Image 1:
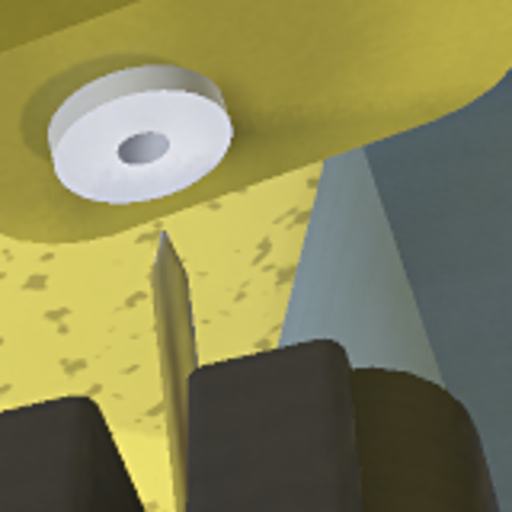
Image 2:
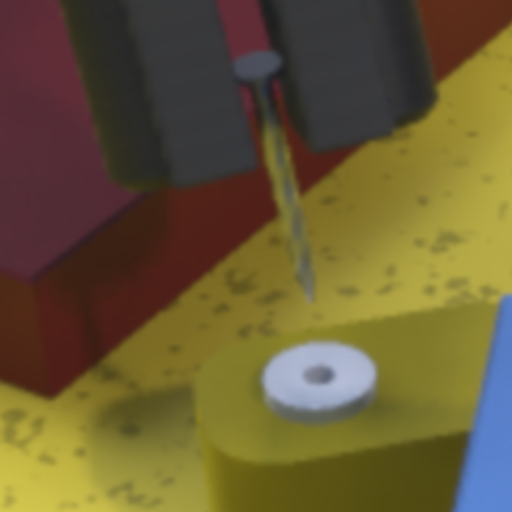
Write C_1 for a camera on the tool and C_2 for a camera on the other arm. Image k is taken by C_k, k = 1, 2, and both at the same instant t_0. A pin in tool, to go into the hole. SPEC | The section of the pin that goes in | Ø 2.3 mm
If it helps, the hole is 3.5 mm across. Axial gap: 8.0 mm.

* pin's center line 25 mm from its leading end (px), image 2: [262, 94]
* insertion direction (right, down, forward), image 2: [0.01, 0.78, 0.62]
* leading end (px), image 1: [163, 231]
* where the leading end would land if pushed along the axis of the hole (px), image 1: [137, 130]
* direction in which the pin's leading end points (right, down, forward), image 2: [0.13, 0.77, 0.63]
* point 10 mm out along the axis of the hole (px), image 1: [176, 275]
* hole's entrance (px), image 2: [319, 375]
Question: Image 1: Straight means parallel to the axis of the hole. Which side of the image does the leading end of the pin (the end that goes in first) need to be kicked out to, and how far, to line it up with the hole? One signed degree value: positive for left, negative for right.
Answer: 7°
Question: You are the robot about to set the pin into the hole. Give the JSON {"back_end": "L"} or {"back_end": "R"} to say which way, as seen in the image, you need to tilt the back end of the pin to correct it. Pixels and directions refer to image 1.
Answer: {"back_end": "R"}
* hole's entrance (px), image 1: [143, 148]
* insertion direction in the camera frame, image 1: [-0.23, -0.82, 0.53]
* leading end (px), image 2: [311, 301]
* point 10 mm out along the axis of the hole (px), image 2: [312, 297]
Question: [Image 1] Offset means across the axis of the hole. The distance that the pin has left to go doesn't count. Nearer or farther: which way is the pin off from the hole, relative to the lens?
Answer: Nearer
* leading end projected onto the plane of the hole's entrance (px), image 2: [317, 363]
